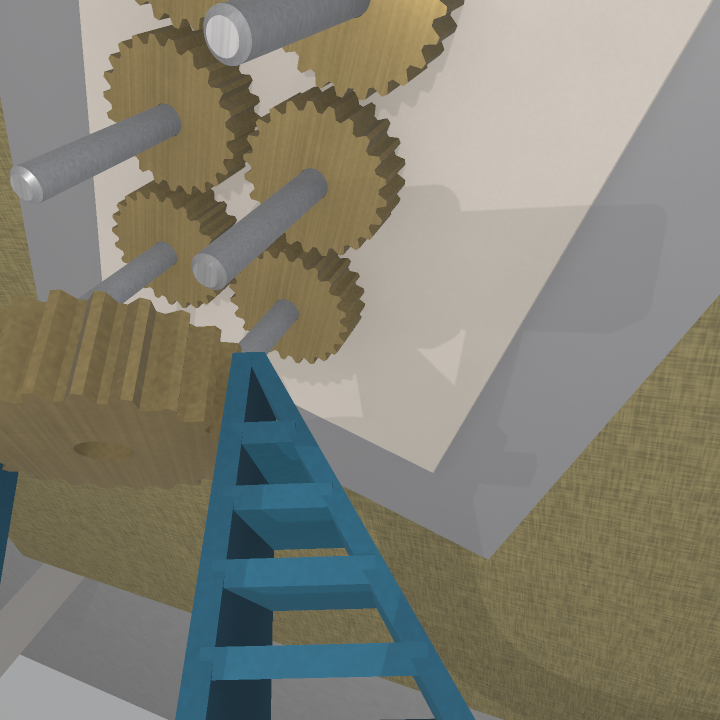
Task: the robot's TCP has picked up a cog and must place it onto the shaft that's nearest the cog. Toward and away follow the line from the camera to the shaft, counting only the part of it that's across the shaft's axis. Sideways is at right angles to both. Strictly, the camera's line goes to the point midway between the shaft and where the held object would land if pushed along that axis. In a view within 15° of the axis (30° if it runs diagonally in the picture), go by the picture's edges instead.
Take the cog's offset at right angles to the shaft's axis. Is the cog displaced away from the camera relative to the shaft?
No
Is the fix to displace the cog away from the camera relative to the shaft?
Yes
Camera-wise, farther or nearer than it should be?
Nearer
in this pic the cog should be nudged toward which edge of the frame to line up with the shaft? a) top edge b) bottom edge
a
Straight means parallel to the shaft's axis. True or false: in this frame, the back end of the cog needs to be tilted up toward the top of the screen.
True
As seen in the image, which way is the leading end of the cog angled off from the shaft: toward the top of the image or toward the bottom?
top
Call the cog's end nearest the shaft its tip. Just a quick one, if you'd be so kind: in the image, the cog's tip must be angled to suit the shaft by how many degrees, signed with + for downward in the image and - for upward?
+32°
